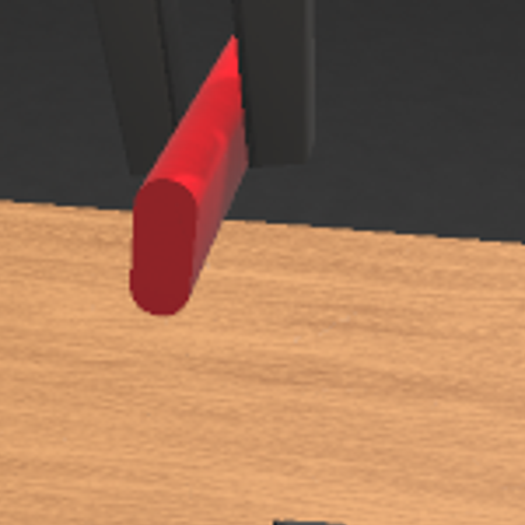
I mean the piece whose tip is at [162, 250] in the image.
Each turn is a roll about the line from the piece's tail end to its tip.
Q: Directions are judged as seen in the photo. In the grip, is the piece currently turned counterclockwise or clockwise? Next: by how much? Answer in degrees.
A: Clockwise, 12°
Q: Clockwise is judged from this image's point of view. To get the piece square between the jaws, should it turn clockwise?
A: No
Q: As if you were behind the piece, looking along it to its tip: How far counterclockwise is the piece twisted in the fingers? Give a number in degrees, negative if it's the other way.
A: +12
